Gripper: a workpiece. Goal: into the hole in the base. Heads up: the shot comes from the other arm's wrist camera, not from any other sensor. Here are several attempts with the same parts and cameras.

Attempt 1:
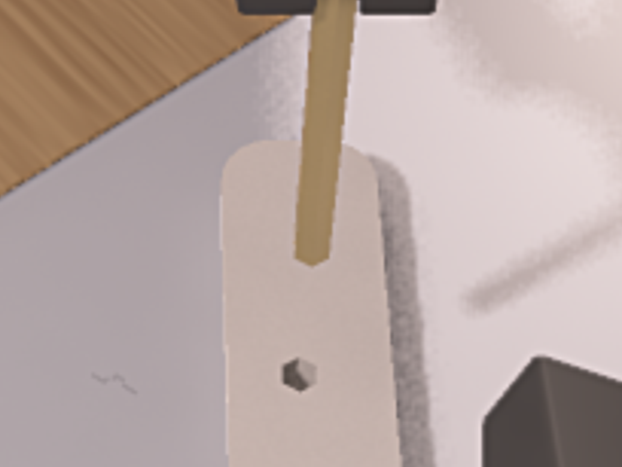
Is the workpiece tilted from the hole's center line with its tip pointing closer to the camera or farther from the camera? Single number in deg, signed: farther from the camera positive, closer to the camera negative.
0
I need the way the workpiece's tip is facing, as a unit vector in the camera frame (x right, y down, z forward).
[-0.05, 0.50, 0.87]

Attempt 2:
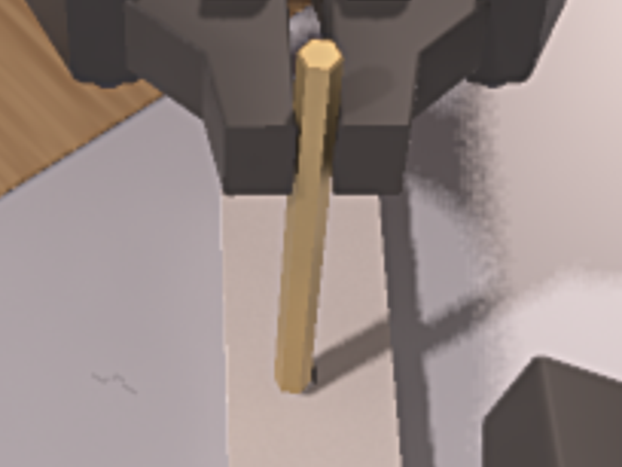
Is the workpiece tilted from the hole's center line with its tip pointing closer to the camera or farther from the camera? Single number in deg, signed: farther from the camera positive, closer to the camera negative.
0
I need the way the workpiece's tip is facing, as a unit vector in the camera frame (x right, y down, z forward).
[-0.05, 0.50, 0.87]

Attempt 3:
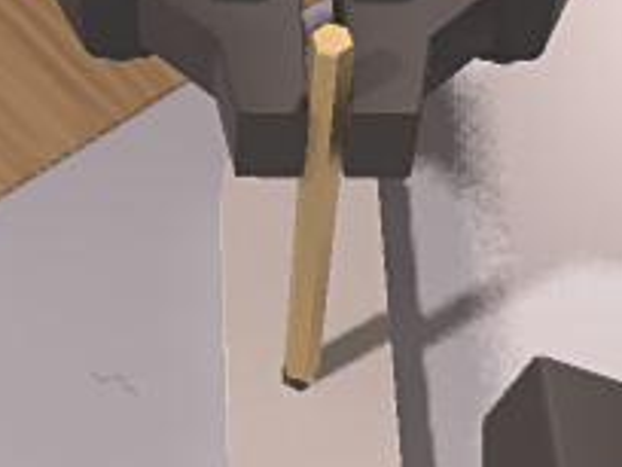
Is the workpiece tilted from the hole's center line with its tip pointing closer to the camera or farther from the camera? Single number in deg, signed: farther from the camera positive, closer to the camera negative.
0
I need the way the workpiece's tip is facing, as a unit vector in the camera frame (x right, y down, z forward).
[-0.05, 0.50, 0.87]

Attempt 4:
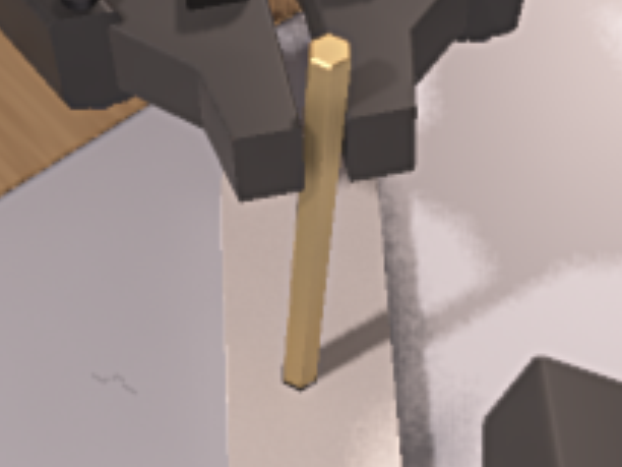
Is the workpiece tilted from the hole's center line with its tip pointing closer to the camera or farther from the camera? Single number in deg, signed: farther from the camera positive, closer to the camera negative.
0
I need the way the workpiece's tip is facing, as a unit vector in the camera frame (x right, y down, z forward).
[-0.05, 0.50, 0.87]

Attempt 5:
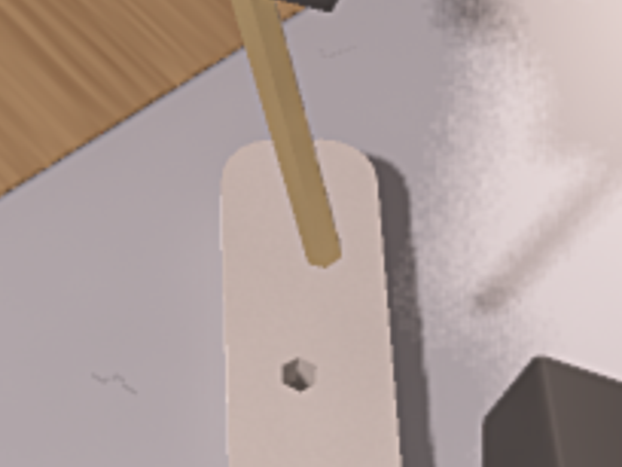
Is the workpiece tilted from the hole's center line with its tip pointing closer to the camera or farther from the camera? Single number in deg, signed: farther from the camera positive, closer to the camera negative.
-4
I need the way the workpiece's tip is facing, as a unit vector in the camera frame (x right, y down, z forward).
[0.19, 0.56, 0.80]

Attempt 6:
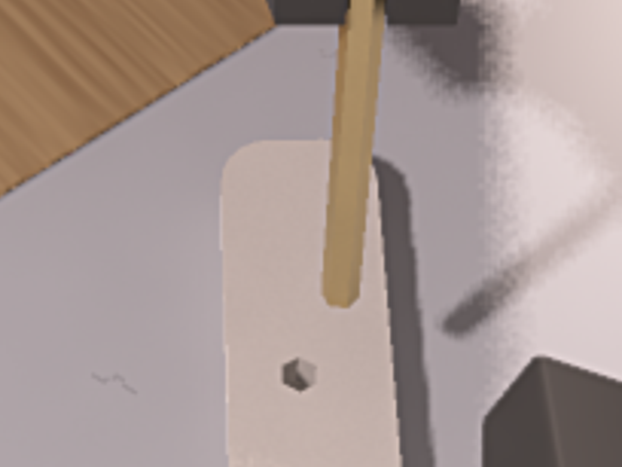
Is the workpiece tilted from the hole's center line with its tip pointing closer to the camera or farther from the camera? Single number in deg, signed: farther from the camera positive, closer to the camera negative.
-10
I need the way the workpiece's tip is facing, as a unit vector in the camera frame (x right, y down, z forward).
[-0.04, 0.64, 0.76]

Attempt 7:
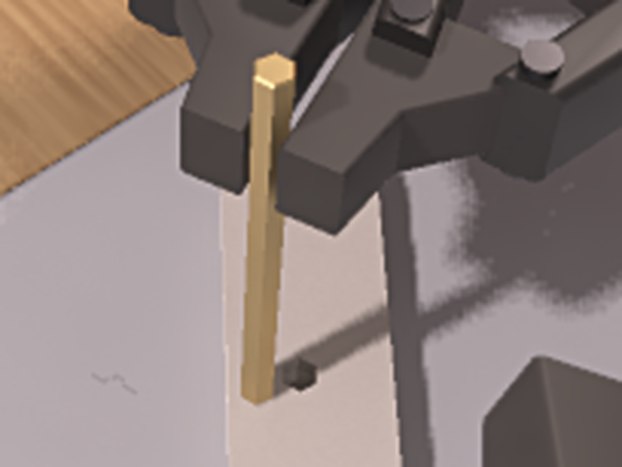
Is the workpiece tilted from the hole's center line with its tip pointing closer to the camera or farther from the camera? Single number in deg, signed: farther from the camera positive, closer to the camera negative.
0
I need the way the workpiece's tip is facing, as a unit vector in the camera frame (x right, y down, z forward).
[-0.05, 0.50, 0.87]

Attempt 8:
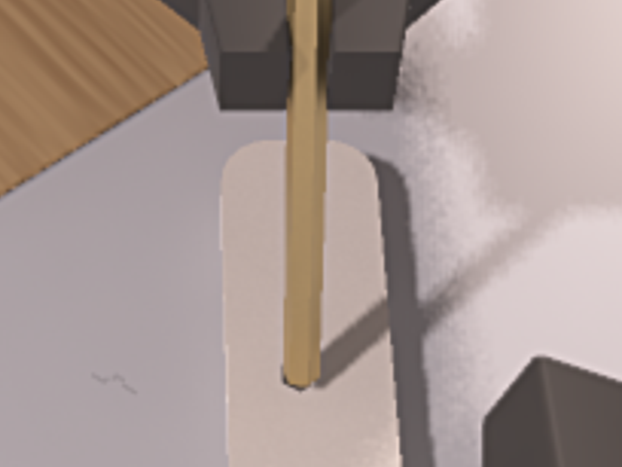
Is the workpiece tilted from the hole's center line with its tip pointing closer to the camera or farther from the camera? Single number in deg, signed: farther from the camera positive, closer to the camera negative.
-12
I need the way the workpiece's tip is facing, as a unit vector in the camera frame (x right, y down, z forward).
[-0.02, 0.67, 0.74]
